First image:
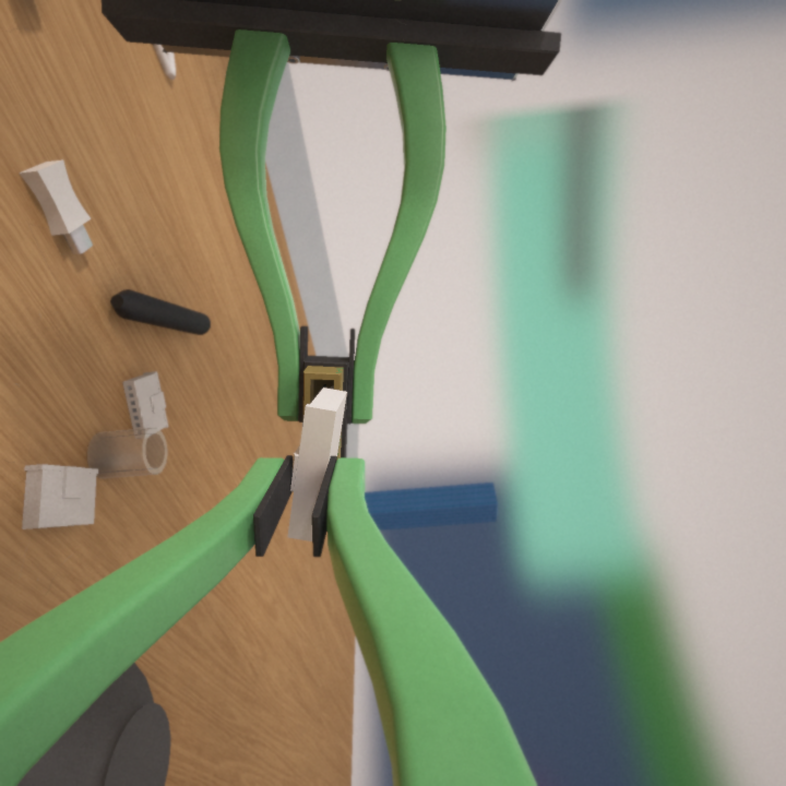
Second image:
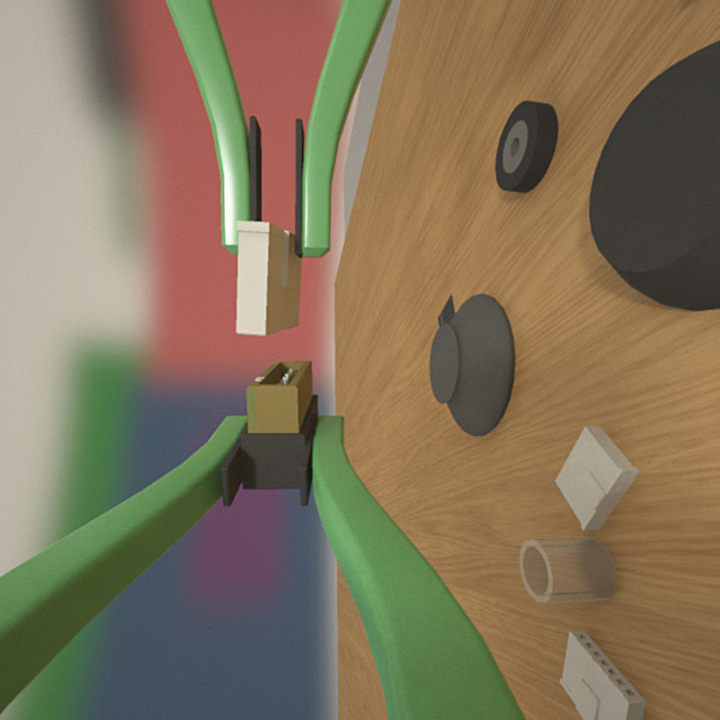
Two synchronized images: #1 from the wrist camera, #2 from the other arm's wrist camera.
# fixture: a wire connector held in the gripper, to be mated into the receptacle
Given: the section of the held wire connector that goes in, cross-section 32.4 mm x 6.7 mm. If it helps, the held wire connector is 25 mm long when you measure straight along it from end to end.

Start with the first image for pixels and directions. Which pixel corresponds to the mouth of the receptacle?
[321, 431]
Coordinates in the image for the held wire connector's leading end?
[327, 443]
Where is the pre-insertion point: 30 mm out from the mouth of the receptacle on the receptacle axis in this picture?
[309, 467]
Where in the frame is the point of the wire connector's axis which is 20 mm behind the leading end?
[314, 469]
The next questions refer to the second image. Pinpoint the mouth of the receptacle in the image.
[284, 371]
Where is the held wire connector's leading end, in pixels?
[271, 329]
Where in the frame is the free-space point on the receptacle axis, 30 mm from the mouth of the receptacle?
[280, 255]
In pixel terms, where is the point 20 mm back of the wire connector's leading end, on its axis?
[274, 251]
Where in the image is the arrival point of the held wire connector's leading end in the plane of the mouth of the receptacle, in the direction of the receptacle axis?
[273, 371]
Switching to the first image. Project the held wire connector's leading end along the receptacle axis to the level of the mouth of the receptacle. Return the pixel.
[330, 432]
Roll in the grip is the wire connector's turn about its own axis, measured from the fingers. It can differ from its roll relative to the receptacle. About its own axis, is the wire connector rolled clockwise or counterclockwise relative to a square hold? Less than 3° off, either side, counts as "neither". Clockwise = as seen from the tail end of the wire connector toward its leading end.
clockwise
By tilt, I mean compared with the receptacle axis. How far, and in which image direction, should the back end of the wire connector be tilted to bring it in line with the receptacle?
4° to the right
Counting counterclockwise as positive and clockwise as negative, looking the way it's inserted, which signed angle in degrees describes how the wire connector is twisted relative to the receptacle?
-7°
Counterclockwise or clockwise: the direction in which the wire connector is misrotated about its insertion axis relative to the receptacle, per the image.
clockwise
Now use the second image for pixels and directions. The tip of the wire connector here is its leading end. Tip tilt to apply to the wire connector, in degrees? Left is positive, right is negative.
-4°
